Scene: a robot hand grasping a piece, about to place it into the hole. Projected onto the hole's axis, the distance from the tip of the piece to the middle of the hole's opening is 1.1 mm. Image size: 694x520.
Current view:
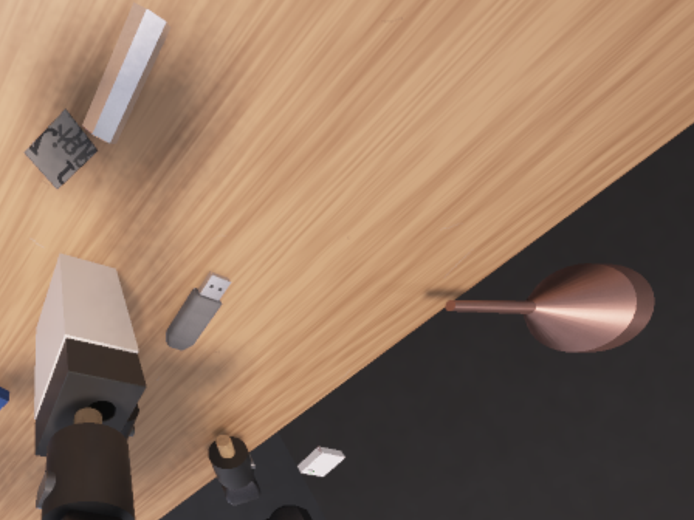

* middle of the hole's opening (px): (101,411)
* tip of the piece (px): (88,417)
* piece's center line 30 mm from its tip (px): (88,489)
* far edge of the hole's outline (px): (102,421)
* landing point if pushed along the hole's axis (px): (87,415)
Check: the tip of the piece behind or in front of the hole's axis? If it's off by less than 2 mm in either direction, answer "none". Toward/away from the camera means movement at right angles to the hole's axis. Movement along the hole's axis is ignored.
none
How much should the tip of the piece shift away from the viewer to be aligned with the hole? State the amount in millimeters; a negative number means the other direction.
-0.9
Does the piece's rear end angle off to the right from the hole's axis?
no
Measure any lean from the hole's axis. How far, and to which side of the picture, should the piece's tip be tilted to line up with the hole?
5° to the left
